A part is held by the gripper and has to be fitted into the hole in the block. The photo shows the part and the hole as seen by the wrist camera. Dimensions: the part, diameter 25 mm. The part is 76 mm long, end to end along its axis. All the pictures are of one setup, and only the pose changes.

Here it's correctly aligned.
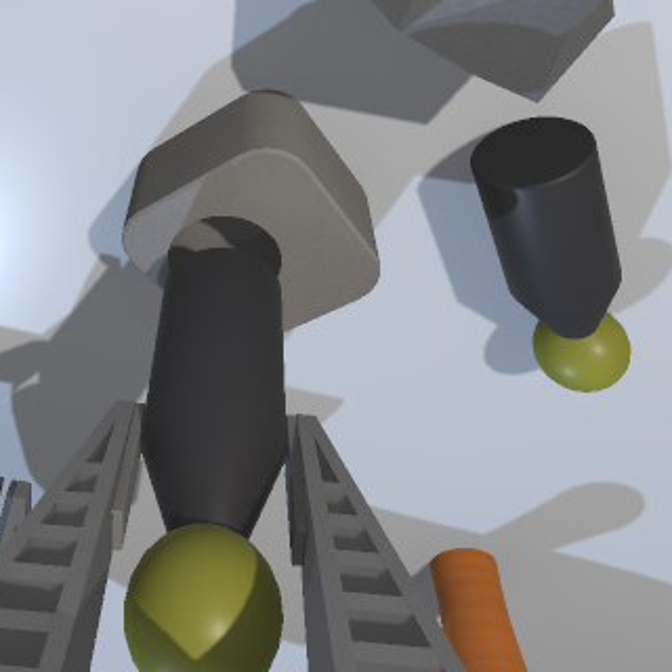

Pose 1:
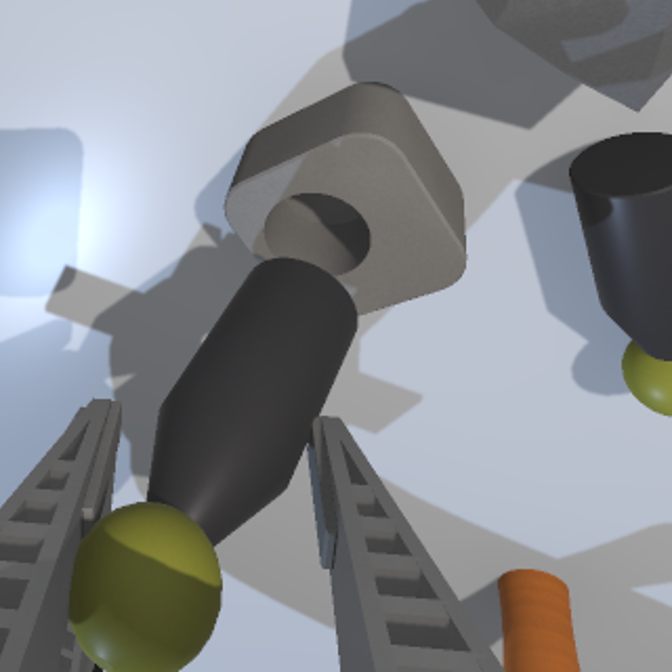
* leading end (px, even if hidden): [300, 305]

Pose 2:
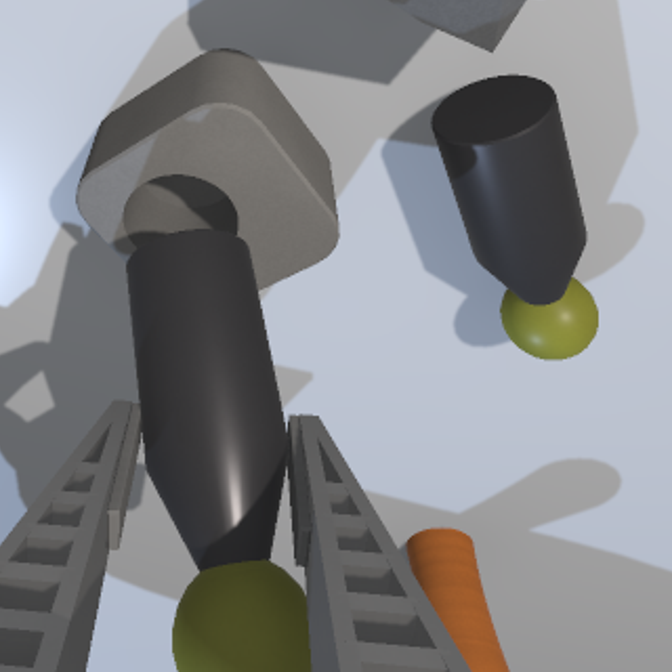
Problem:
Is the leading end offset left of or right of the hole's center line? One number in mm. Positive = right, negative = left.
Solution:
+2.6
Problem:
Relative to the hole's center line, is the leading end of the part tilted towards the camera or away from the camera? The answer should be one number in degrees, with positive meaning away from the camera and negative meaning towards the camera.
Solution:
-21
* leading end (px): [188, 259]

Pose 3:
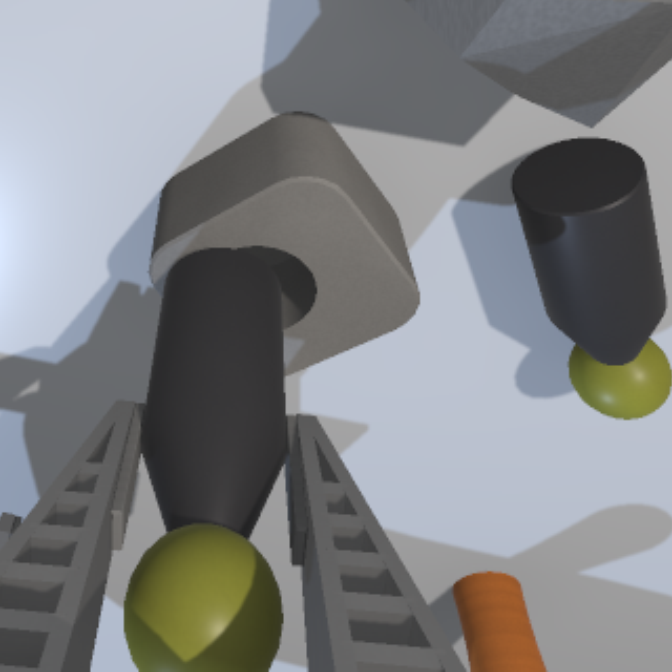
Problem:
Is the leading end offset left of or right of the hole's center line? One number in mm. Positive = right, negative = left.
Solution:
-7.2
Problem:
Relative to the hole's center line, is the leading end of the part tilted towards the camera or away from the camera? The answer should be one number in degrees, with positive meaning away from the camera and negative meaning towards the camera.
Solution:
0
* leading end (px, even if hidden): [222, 290]

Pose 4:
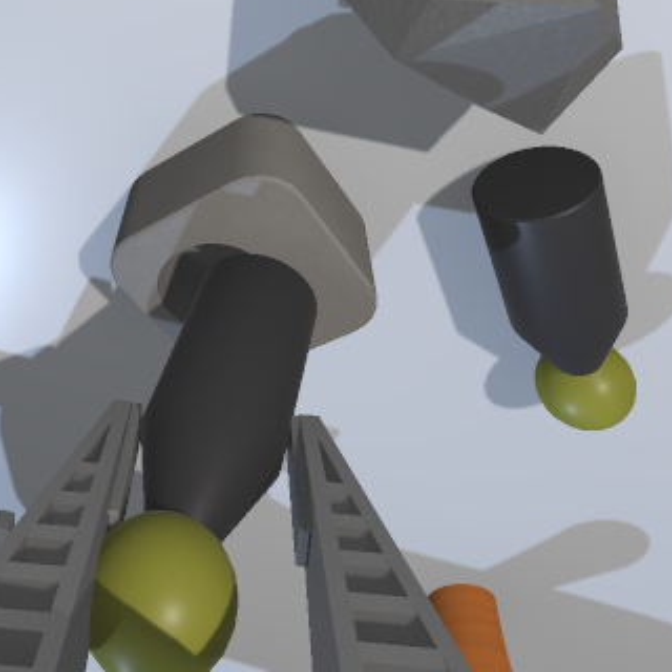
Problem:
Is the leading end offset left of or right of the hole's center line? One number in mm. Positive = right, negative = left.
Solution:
+9.3
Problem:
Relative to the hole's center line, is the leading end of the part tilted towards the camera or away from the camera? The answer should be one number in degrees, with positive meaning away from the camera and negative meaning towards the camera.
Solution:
+1
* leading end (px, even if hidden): [258, 299]

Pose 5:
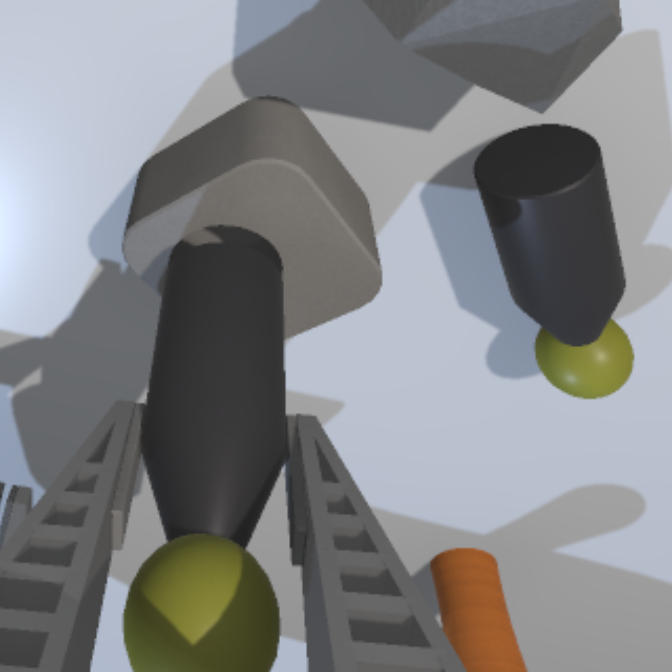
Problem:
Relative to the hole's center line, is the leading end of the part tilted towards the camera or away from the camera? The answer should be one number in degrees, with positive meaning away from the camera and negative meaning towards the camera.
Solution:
-4
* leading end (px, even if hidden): [223, 283]

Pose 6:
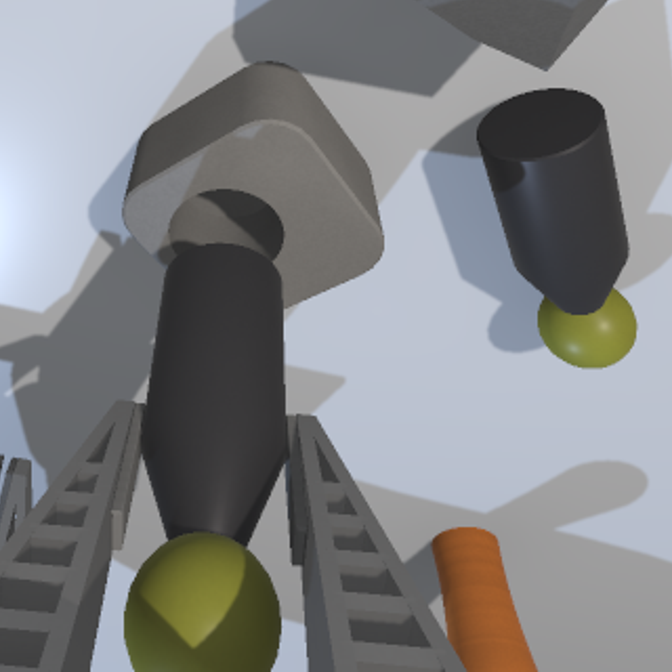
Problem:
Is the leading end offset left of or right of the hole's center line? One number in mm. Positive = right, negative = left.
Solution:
0.0
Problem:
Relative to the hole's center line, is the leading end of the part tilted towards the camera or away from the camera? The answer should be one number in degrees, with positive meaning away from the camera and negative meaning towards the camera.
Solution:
-3
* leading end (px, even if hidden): [223, 284]

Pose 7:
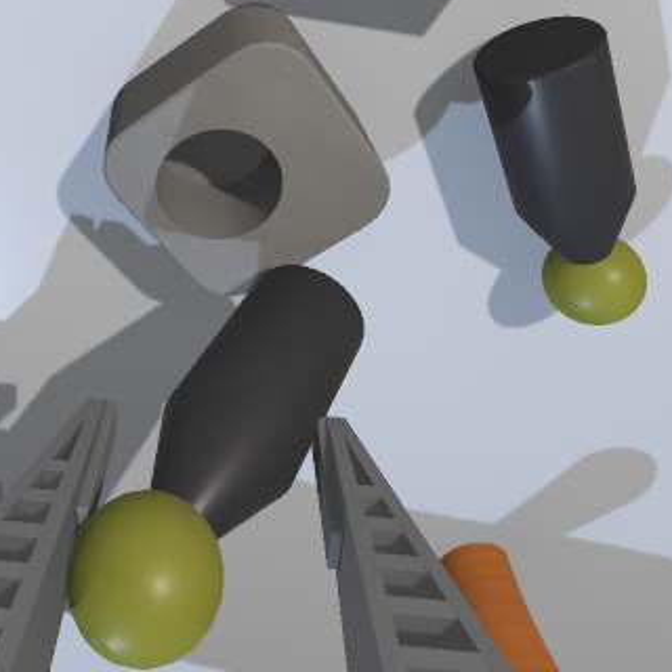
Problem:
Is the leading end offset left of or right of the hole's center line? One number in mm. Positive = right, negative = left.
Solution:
+12.6
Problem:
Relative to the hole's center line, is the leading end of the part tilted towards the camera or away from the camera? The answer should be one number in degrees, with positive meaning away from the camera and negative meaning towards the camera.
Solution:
+7
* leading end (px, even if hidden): [306, 314]
